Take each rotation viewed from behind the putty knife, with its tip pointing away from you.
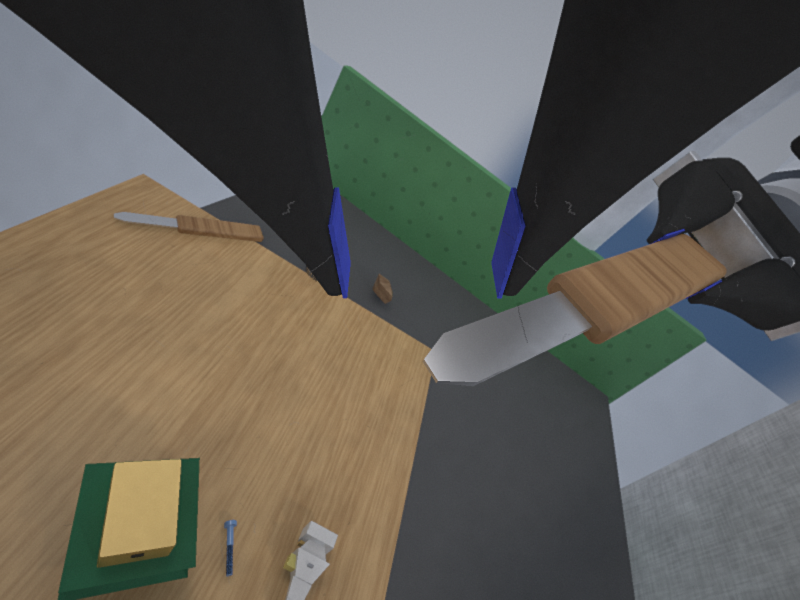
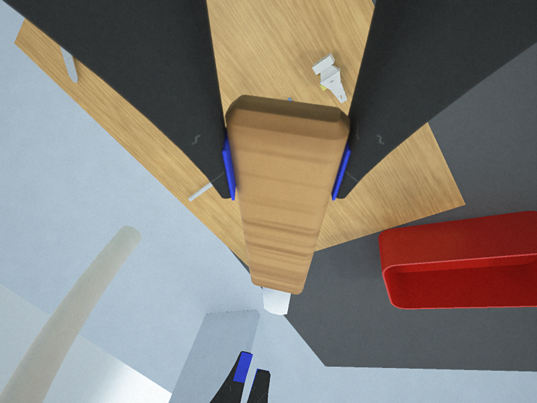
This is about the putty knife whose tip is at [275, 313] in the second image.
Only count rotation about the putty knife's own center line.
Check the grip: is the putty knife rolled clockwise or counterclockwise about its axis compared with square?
clockwise
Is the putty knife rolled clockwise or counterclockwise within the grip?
clockwise
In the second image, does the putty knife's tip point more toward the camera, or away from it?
away
